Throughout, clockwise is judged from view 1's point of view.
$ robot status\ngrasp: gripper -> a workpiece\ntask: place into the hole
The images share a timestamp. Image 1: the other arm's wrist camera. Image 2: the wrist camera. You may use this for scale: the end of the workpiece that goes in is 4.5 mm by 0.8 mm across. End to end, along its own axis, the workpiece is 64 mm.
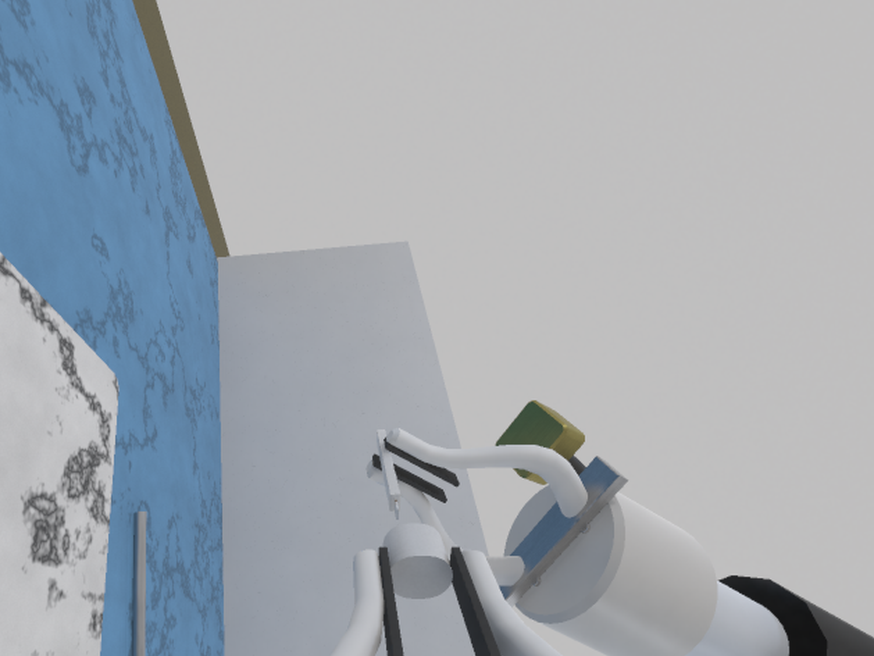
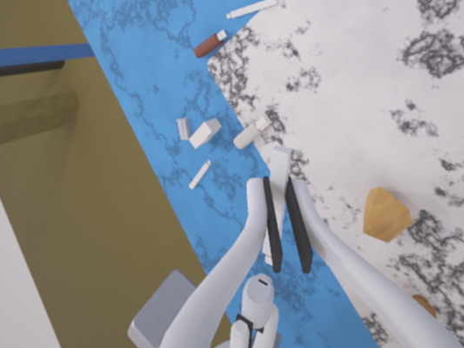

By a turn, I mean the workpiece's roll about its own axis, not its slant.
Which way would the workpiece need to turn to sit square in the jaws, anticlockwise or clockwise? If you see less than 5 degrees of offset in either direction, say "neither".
Clockwise
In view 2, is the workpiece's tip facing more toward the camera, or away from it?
Away
